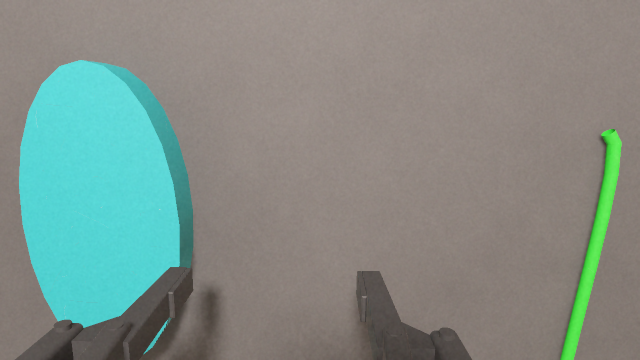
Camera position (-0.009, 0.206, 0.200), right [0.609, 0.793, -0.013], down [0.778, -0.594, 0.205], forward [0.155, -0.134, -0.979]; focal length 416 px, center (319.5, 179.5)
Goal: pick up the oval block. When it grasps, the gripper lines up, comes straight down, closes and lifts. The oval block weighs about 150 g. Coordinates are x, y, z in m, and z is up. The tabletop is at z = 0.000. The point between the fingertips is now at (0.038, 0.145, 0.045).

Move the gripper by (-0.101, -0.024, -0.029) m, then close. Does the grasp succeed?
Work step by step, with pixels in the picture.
Open fingertips: (23, 111) and (172, 114)
Their height above the table: 0.016 m
Way in: clear.
The fingers overlap it by 0.005 m from their tips.
Width at the pads: 0.054 m
Once gripped, the pads press on it about 20° from head-on.
Weight: about 150 g
Center of mass: (111, 217), 0.050 m horizontally from the middle of where it's gripped
The pads can hold that.
Answer: Yes

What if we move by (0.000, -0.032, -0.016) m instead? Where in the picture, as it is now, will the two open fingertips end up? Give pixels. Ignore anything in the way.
(150, 303) and (296, 306)
